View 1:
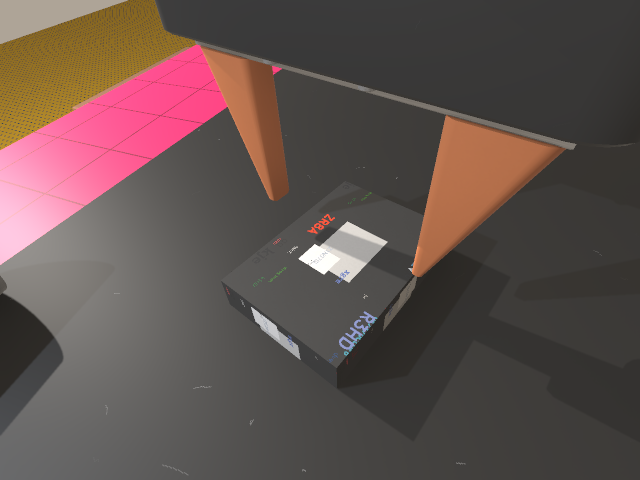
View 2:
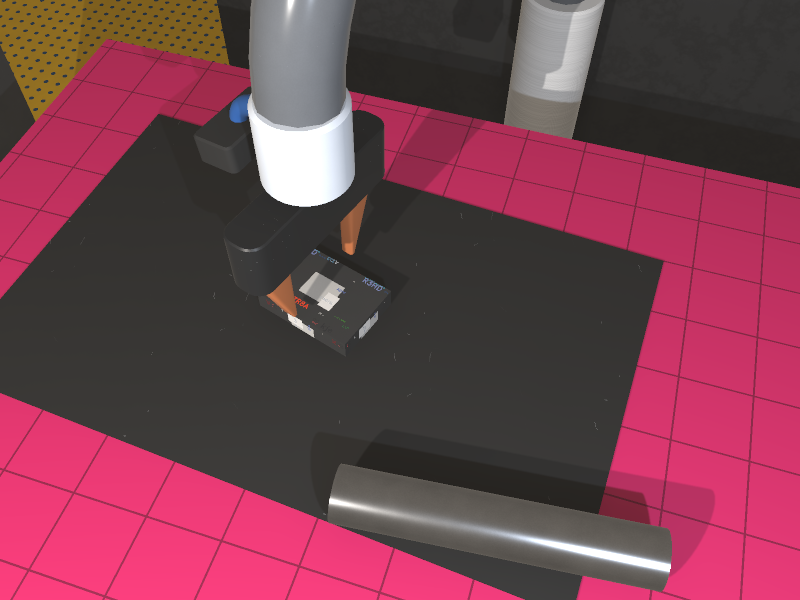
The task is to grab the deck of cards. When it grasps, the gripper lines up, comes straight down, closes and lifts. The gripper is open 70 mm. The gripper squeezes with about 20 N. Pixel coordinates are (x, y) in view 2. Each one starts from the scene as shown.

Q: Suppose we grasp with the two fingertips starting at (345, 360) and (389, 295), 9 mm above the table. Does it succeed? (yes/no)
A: no

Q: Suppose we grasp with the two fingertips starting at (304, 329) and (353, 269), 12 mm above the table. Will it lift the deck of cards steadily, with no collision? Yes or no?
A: Yes

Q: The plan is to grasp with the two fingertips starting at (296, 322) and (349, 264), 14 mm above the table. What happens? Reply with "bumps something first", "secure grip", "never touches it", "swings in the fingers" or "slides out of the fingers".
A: secure grip

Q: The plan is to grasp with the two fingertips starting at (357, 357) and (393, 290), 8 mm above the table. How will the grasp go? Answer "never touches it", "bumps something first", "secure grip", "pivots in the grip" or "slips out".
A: slips out

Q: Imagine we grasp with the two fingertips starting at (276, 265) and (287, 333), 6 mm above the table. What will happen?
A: It slips out as the fingers close.

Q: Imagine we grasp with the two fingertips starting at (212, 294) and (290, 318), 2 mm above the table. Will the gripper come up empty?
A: Yes.
